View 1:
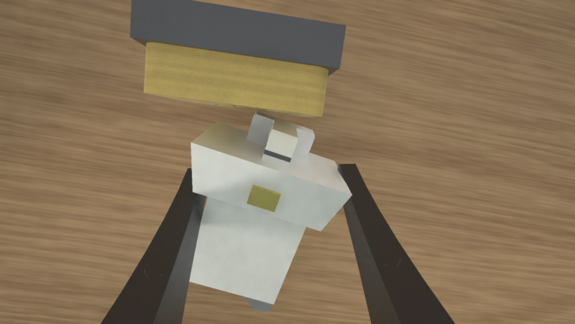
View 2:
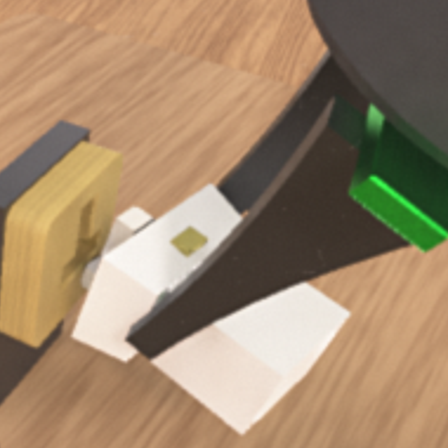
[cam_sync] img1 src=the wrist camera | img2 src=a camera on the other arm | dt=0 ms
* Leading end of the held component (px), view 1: (285, 126)
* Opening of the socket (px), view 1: (251, 108)
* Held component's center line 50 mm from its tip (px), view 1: (247, 235)
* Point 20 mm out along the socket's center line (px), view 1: (244, 165)
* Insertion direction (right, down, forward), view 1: [0.13, -0.98, -0.14]
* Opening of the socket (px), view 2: (85, 236)
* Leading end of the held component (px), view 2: (114, 239)
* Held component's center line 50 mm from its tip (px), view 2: (244, 335)
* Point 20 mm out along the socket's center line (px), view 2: (144, 259)
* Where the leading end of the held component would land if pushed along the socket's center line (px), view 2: (100, 234)
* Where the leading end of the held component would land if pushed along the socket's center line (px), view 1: (287, 113)
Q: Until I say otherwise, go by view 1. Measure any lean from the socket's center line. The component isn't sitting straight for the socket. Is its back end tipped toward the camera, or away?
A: Away
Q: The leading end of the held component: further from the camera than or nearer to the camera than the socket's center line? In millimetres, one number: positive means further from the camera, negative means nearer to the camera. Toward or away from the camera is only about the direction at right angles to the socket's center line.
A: 7.3
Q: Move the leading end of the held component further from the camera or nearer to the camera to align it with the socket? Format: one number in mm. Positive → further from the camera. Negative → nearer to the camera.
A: -7.3
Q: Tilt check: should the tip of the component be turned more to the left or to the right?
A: left
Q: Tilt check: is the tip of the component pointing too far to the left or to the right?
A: right
